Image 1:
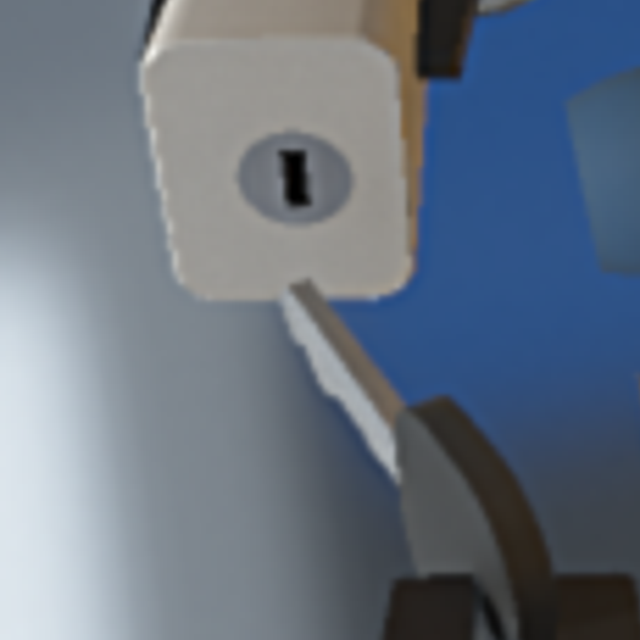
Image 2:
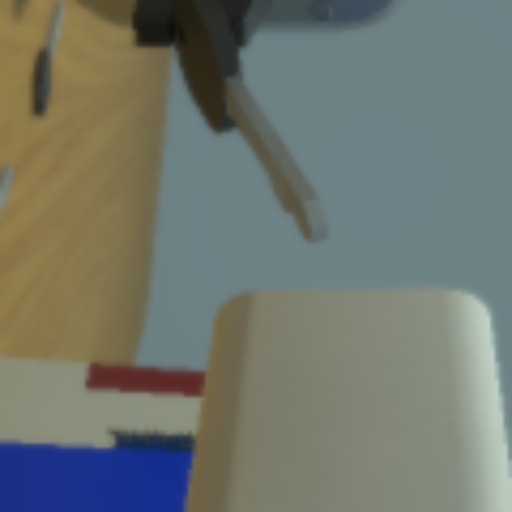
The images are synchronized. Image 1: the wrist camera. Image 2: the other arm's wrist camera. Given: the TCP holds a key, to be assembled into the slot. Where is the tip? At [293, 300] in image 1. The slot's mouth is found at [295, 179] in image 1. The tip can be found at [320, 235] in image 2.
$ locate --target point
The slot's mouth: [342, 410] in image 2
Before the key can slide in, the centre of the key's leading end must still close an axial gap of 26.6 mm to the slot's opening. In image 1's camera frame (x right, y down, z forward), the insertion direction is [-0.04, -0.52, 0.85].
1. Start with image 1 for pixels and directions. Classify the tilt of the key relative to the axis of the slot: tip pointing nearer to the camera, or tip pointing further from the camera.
Further
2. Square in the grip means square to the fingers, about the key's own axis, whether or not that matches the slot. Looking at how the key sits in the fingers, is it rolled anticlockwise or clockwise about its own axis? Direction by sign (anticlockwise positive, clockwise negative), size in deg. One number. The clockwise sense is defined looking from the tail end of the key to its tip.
+3
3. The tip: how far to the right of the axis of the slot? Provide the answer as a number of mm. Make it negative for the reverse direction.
+2.2
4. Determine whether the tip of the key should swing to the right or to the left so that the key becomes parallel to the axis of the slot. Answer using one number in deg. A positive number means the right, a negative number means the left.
+24
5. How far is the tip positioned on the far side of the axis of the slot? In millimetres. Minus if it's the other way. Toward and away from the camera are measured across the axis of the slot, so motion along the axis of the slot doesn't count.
-4.4
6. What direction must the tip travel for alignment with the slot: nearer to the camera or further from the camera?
Further
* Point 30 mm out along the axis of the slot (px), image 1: [261, 353]
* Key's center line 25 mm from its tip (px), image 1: [388, 434]
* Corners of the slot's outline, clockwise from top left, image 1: [278, 151], [304, 150], [311, 206], [286, 207]
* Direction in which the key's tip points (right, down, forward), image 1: [-0.48, -0.34, 0.81]
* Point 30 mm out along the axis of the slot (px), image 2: [345, 240]
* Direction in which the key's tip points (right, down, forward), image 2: [0.45, 0.63, -0.63]
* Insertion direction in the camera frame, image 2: [0.01, 0.60, -0.80]
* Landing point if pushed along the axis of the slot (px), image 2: [312, 388]
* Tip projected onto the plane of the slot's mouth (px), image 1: [319, 152]
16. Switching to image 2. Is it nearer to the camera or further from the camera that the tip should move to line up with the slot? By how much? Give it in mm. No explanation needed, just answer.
3.6 mm further
